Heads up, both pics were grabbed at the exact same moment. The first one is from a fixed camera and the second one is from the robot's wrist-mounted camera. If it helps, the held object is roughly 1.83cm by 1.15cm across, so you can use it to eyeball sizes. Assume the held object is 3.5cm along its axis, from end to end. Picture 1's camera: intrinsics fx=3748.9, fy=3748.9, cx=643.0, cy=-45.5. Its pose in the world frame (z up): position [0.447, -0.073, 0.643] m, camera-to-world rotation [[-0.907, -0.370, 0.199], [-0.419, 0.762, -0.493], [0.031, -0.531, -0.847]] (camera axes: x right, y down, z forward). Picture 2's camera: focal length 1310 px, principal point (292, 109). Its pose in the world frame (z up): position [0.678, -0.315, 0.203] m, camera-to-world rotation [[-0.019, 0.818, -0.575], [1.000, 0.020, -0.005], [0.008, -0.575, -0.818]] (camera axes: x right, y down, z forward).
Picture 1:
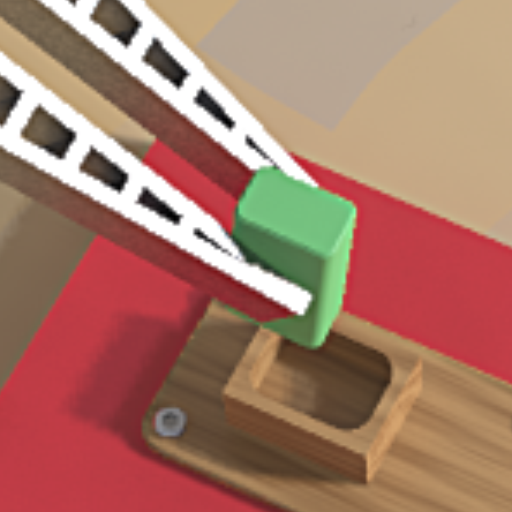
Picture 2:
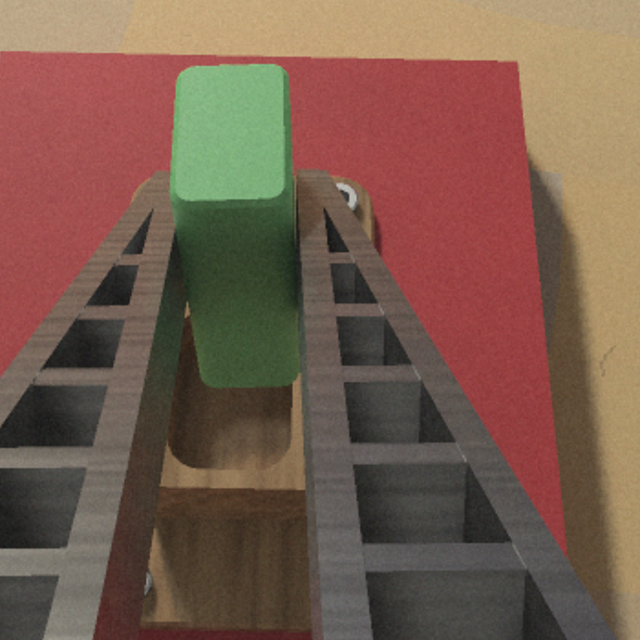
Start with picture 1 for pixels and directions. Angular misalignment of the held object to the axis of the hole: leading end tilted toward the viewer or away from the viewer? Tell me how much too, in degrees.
away, 1 degree
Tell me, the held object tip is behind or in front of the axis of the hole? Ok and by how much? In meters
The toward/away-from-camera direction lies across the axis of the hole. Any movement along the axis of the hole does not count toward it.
in front, 0.0005 m
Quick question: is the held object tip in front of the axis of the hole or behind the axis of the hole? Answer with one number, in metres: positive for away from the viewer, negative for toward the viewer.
-0.0005
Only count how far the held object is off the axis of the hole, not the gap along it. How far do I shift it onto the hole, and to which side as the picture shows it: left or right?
5.5 mm to the right
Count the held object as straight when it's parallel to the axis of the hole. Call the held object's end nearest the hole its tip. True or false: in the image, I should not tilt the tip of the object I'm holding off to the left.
True
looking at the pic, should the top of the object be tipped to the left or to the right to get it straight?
left
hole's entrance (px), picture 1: (322, 373)
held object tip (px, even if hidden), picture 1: (283, 304)
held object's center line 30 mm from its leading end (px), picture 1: (293, 224)
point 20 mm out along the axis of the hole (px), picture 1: (317, 323)
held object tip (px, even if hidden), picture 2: (250, 320)
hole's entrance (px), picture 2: (231, 386)
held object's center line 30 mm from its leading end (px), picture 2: (234, 162)
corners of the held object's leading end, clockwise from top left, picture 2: (208, 261), (293, 259), (295, 384), (204, 386)
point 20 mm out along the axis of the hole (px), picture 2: (226, 322)
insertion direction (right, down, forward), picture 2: [-0.01, 0.58, 0.82]
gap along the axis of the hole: 0.0297 m
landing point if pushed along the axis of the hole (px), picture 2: (254, 416)
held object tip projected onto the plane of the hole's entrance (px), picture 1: (291, 379)
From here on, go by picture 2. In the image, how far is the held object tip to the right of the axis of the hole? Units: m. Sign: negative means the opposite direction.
0.0029
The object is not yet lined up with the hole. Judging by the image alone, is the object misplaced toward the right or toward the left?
Toward the right
